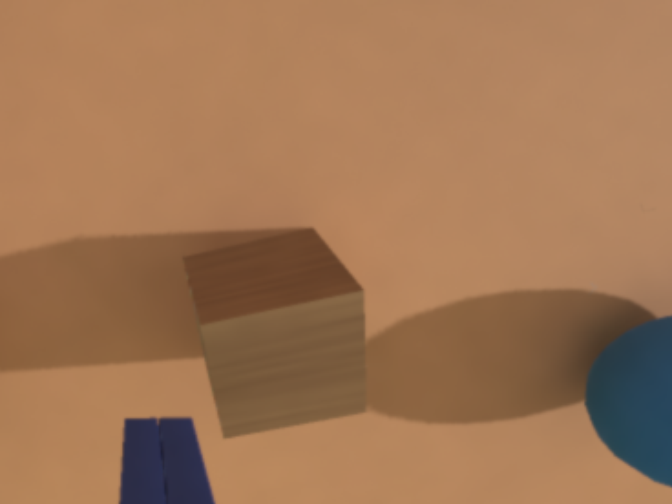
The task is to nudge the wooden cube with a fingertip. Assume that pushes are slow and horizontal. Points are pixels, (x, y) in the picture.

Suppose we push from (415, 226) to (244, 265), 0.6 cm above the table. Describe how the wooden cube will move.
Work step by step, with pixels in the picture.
In the picture, it goes mostly left.
The center of mass is at (269, 330). Projected to the push's height, it's at (258, 305).
The push's line passes above the center of mass.
Pushing left, above the center of mass, turns it counterclockwise.
Answer: It slides, and turns counterclockwise by about 55° (seen from above).
